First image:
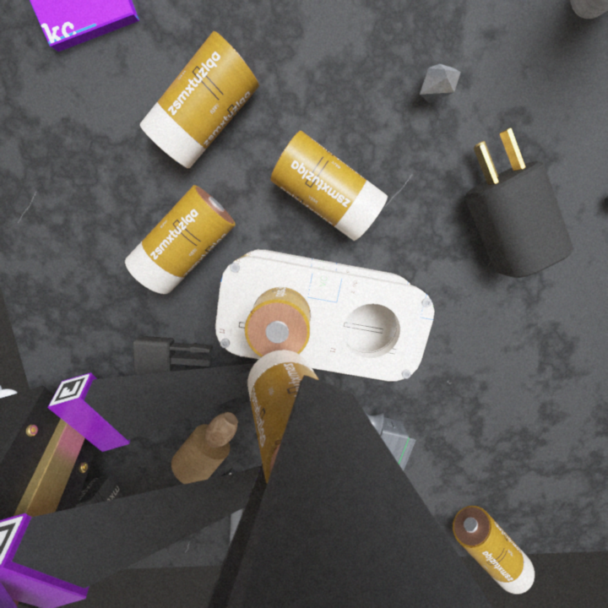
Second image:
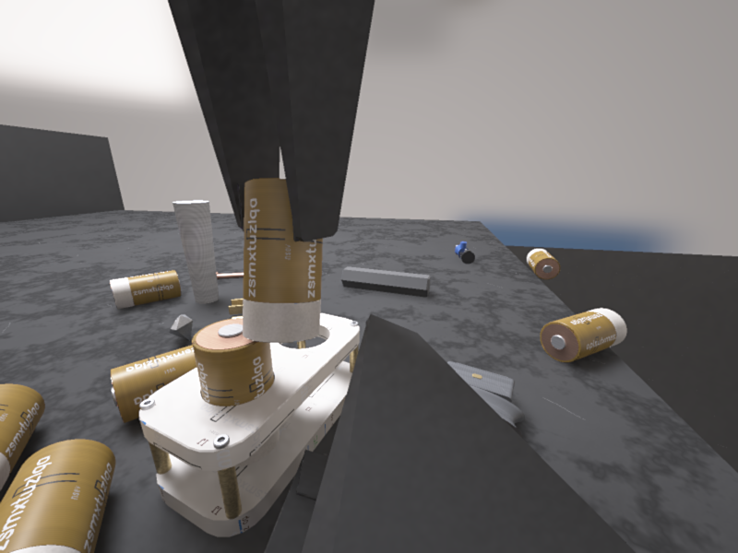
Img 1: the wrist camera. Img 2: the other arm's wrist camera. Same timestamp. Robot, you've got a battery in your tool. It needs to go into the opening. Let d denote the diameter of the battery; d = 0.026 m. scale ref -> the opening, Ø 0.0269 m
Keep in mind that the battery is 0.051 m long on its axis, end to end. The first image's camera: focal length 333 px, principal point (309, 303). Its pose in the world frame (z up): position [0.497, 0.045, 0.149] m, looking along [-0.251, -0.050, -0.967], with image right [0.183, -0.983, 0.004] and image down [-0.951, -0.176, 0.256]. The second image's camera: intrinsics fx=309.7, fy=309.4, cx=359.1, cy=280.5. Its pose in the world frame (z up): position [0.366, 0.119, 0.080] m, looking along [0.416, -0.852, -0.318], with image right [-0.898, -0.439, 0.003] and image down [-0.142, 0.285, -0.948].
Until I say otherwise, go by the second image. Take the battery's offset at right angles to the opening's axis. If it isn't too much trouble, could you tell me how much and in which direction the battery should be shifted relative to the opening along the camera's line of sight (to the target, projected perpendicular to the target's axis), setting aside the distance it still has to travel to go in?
41.4 mm away from the camera
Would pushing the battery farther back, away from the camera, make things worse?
No
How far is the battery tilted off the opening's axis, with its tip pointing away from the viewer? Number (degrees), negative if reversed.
-14
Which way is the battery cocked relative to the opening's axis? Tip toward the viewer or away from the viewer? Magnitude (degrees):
toward, 14 degrees
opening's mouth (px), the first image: (371, 331)
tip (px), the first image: (280, 380)
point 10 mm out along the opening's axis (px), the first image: (375, 339)
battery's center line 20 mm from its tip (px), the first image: (290, 405)
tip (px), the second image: (282, 333)
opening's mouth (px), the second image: (303, 335)
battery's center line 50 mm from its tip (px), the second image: (285, 187)
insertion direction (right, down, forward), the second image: [0.00, 0.95, 0.32]
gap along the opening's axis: 23.4 mm
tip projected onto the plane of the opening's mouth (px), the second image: (287, 389)
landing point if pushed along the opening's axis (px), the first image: (284, 356)
